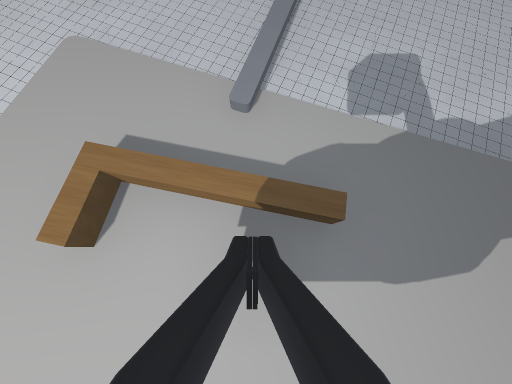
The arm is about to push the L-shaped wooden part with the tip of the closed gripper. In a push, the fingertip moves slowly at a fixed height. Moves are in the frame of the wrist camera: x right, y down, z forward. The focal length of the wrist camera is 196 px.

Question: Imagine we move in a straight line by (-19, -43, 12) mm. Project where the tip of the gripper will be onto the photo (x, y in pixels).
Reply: (222, 176)

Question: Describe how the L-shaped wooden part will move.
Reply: It slides, and turns counterclockwise by about 15° (seen from above).
